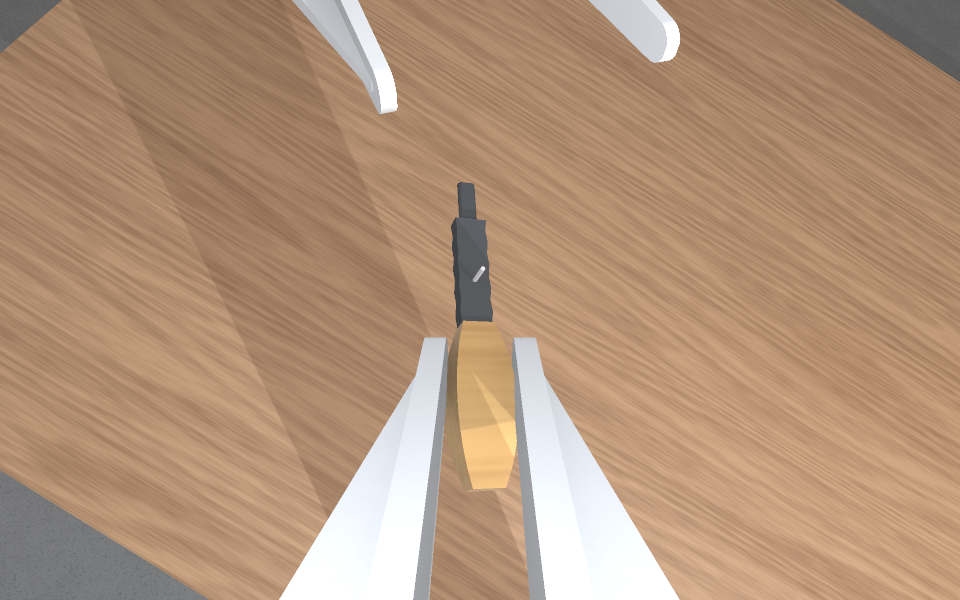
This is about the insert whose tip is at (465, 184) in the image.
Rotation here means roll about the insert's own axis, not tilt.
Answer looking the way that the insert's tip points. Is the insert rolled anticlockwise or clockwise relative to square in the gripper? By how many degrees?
17° clockwise
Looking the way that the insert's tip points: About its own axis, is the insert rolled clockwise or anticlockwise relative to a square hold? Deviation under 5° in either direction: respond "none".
Clockwise
